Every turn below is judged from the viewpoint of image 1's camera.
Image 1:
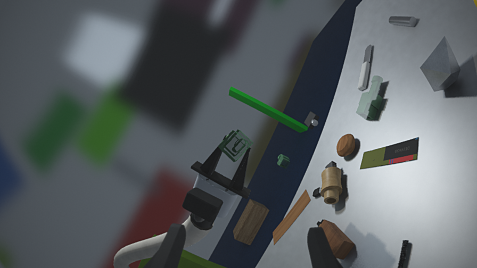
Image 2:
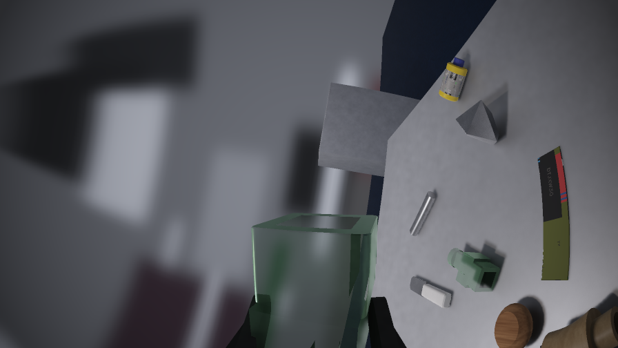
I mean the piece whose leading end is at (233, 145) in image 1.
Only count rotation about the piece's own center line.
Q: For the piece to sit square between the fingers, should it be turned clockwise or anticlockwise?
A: Anticlockwise
